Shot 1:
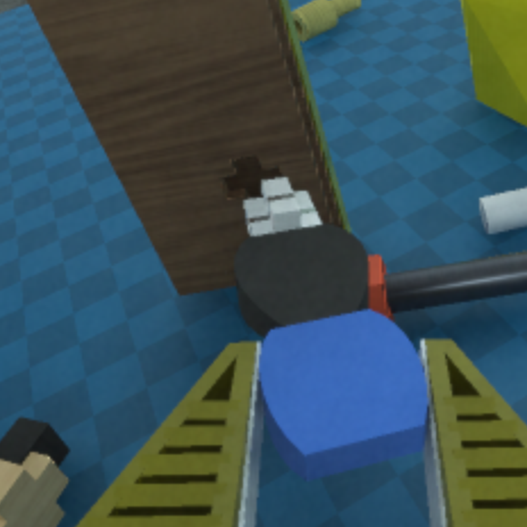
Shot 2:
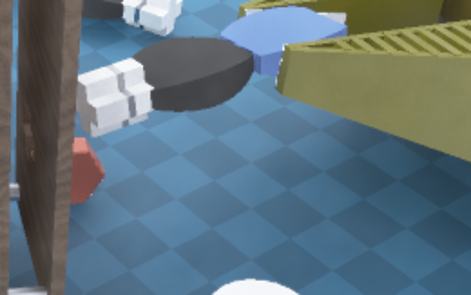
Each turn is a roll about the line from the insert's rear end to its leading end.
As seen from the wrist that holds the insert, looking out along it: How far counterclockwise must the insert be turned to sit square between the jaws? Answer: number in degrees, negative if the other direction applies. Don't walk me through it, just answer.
-1.5

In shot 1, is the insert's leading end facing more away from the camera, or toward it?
away

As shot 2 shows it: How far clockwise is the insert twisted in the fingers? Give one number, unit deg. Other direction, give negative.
1.5

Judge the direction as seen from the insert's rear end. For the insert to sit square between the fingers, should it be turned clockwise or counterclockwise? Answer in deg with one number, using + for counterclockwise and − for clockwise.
-1.5
